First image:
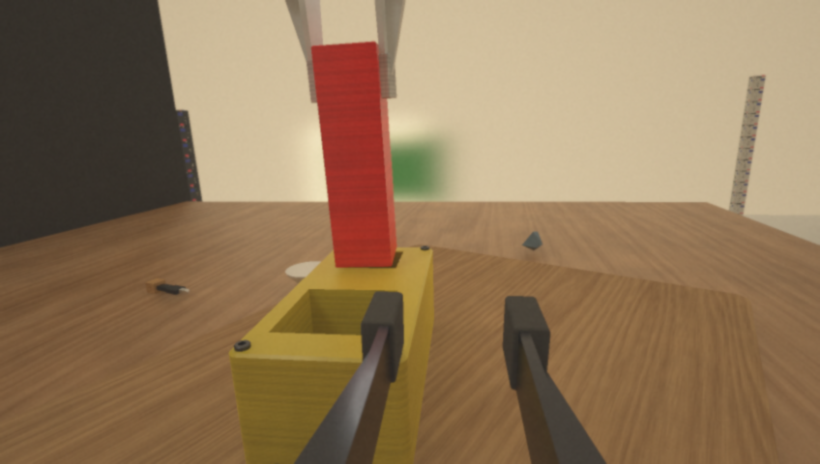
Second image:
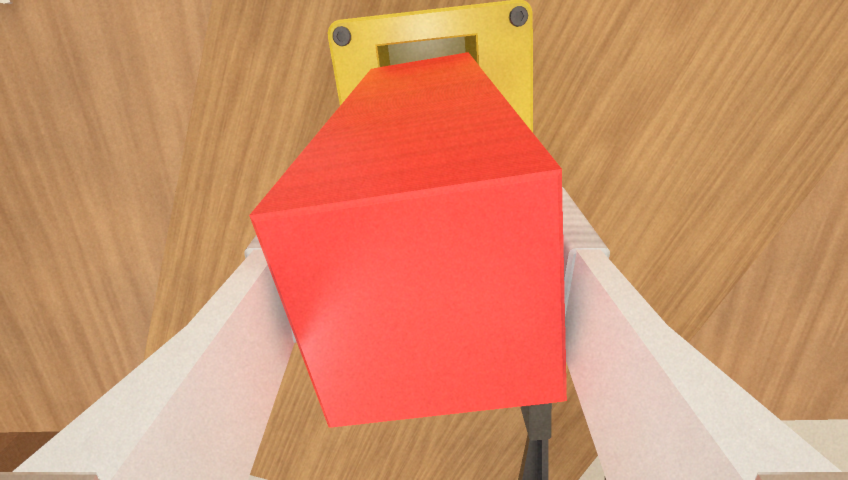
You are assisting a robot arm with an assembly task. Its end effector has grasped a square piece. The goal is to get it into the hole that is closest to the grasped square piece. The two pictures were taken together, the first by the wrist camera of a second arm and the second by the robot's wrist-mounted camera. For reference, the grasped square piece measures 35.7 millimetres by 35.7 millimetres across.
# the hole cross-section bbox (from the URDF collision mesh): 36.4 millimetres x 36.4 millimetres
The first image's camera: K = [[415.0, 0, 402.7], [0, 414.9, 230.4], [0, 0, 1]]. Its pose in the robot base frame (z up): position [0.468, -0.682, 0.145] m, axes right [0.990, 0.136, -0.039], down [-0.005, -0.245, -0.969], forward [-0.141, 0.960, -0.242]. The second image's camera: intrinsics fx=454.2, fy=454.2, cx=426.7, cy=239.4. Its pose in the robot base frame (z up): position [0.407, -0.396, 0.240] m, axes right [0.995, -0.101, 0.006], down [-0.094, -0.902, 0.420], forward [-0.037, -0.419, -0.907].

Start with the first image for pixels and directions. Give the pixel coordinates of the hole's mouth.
[373, 258]
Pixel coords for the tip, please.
[367, 257]
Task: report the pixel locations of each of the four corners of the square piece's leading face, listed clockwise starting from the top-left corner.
[347, 249], [395, 248], [390, 266], [336, 267]
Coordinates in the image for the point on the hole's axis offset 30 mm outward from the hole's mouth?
[370, 215]
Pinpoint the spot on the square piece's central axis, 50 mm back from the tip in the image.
[361, 183]
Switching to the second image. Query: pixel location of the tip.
[426, 109]
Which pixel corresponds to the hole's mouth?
[431, 92]
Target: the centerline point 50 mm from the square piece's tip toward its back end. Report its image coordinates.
[426, 147]
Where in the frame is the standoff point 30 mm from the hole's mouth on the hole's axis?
[432, 104]
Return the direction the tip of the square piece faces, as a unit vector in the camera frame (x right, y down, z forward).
[0.00, -0.47, 0.89]
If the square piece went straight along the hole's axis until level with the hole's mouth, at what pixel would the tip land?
[426, 108]
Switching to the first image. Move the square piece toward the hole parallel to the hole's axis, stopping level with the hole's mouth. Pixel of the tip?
[368, 261]
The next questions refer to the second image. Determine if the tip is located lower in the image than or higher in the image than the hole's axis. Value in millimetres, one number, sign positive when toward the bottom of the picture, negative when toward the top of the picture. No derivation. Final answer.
6
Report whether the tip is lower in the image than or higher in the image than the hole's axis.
Lower
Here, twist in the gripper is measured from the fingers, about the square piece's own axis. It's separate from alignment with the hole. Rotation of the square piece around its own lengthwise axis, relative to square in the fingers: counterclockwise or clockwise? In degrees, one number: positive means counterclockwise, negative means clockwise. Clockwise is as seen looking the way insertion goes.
9
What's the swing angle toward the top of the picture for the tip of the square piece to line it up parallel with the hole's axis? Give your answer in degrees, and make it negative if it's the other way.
-3
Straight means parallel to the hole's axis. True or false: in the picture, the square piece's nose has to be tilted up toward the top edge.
False
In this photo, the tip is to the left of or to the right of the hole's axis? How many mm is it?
Left, 2 mm
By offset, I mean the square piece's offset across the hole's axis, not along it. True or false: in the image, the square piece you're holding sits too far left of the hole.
True
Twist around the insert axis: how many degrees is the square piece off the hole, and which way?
3°, counterclockwise
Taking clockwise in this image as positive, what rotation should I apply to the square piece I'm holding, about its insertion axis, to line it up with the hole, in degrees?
+3°
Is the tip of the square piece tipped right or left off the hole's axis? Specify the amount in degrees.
0°
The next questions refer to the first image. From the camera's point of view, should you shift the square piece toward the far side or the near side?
The far side
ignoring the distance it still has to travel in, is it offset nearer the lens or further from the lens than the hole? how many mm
nearer the lens, 5 mm
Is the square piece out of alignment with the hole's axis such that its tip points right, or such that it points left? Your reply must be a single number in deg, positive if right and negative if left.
1
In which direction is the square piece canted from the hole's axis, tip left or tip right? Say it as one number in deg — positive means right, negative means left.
1
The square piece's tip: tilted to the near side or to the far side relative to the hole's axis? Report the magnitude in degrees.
Far side, 3°
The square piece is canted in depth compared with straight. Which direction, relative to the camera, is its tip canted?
Away from the camera
